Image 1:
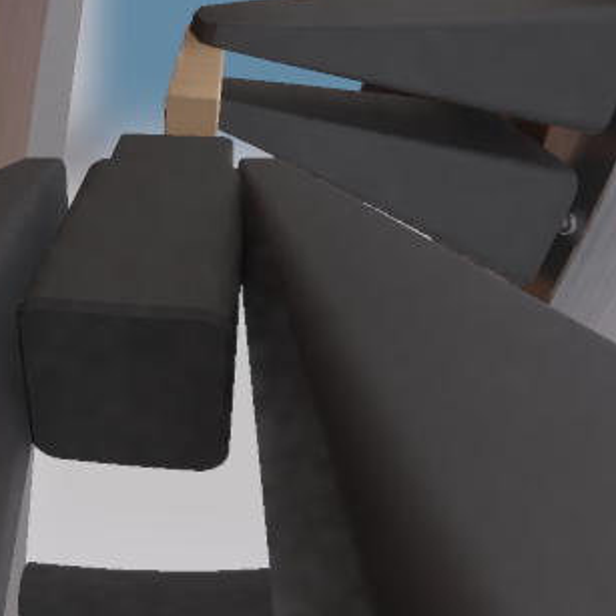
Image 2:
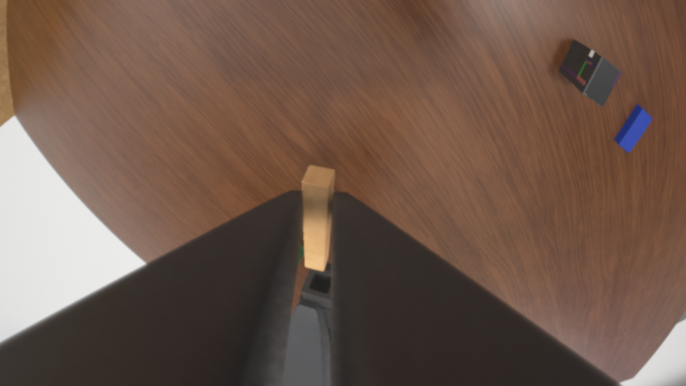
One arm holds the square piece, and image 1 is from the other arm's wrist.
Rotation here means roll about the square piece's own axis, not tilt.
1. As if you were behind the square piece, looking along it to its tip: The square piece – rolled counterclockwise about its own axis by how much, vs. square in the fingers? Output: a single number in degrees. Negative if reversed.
-13
